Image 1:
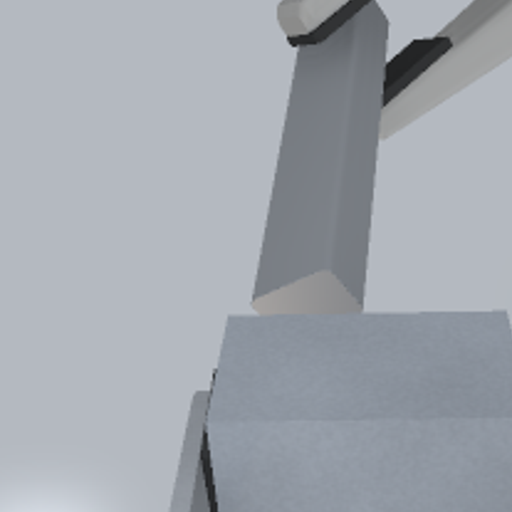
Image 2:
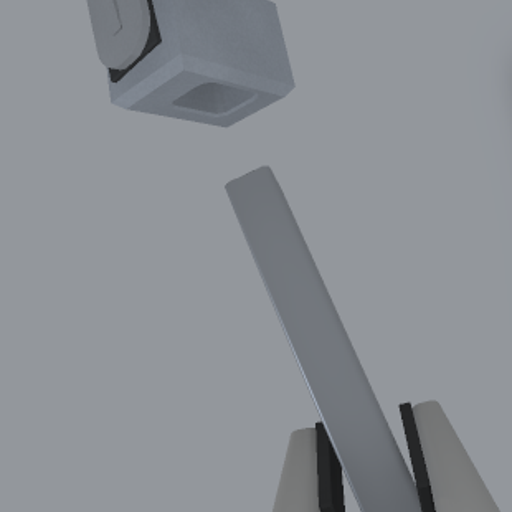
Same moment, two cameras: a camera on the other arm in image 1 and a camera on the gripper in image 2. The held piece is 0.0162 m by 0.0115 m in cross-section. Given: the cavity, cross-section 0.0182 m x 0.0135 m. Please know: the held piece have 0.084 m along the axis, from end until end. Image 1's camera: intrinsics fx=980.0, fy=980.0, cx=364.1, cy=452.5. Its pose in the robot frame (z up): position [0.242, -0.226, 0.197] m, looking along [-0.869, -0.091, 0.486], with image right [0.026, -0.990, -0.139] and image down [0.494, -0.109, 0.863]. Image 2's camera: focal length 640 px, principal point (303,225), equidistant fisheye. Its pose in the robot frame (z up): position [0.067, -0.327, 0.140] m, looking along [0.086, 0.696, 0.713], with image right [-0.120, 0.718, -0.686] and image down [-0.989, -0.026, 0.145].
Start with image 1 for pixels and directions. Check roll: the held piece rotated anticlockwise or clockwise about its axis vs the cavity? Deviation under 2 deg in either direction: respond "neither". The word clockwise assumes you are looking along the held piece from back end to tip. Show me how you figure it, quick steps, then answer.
Across its tip, its midline runs from (267,323) to (348,290)
Matched to the cavity, that would run from (258,305) to (356,308)
So it's rolled about 31° clockwise
Final answer: Clockwise
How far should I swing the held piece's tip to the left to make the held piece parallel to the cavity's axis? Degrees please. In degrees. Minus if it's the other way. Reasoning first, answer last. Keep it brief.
Tip at (306,307)
50 mm back along its center line: (332,120)
If it were straight, that would be at (316,186)
The difference has a component of 13.9 px to the right
At about 5.02 px/mm, that's 13.9 / 5.02 = 2.8 mm
Its back end leans asin(2.8 / 50) = 3° that way, so its tip points to the left
Final answer: -3
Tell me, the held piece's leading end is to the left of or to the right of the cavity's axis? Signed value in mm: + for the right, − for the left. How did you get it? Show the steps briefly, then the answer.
Tip at (306,307), cavity at (361,373)
Gap along the axis ≈ 21.3 mm
Pushed straight in, it lands at (301,378)
Its miss has a component of 59.8 px to the left
Scale that way ≈ 6.81 px/mm
Offset = 59.8 / 6.81 = 8.8 mm
Final answer: -8.8
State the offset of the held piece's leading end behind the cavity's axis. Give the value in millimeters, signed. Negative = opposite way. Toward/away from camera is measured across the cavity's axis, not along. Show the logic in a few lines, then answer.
Image 1: tip at (306,307), cavity at (361,373)
Image 2: tip at (254,188), cavity at (214,100)
Let g be the gap along the axis, d the offset away from image 1's camera, and s the offset to the right in image 1
s ≈ -8.8 mm
In image 1 it looks 10.9 mm out along the axis: 0.54 g - 0.84 d - 0.05 s = 10.9
In image 2 it looks 22.4 mm out along the axis: 0.92 g + 0.28 d - 0.28 s = 22.4
Solving: g = 21.3 mm, d = 1.2 mm
Final answer: 1.2
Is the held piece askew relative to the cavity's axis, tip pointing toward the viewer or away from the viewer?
Away
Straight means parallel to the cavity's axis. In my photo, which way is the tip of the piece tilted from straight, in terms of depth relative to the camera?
Away from the camera
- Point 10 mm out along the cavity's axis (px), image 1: (360,337)
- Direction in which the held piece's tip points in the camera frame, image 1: [-0.07, 0.81, -0.58]
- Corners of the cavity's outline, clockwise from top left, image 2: (167,106), (206,82), (260,95), (221,117)
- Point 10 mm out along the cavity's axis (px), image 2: (222,139)
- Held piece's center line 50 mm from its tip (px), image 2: (337,379)
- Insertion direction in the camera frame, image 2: [-0.22, -0.96, 0.19]
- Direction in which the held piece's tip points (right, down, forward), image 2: [-0.38, -0.83, 0.40]
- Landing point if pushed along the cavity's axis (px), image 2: (237,107)
